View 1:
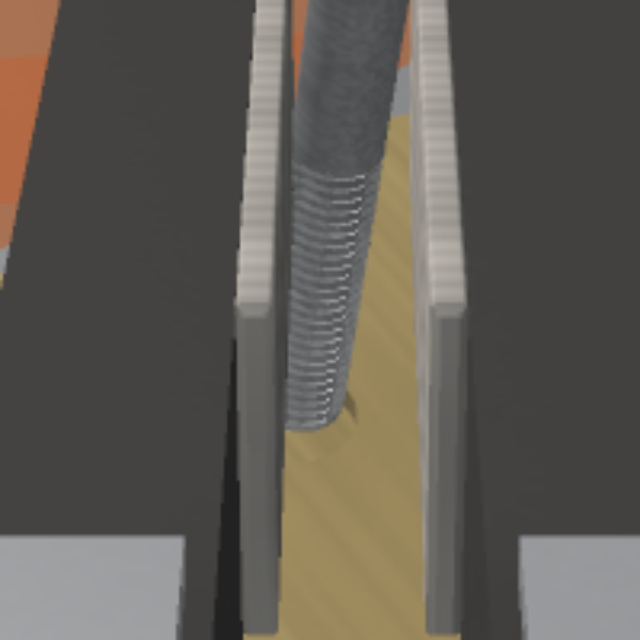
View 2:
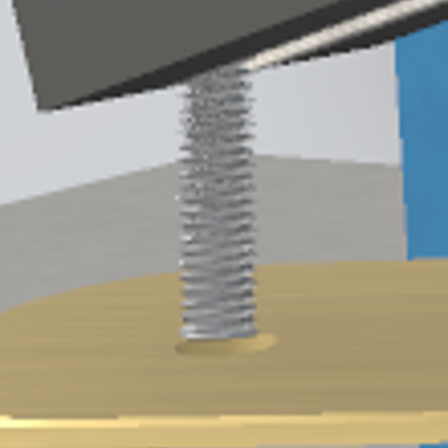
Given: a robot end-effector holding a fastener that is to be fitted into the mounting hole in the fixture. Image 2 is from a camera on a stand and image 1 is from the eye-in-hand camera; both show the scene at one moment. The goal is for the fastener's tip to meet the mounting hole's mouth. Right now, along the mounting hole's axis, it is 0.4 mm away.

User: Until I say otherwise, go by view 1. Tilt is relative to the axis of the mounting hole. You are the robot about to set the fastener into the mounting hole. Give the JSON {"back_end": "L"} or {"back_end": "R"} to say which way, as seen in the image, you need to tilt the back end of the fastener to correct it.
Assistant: {"back_end": "L"}
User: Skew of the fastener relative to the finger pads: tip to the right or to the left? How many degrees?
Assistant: 6° left
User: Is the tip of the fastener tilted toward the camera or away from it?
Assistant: toward
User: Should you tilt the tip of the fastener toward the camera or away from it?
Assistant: away
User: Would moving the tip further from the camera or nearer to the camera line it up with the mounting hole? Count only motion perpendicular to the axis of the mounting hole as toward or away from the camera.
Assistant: Nearer
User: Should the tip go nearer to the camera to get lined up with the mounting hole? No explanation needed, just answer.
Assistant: Yes
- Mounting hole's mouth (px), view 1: [299, 416]
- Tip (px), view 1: [299, 400]
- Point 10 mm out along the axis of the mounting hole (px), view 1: [296, 296]
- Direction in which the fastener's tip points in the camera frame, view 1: [-0.11, 0.75, 0.65]
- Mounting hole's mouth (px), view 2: [227, 344]
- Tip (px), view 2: [219, 336]
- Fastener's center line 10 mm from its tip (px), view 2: [217, 172]
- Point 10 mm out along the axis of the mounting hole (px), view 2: [216, 183]
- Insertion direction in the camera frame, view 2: [0.06, 1.00, 0.03]
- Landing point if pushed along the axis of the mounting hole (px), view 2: [219, 343]
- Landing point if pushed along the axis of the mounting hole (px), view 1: [299, 405]
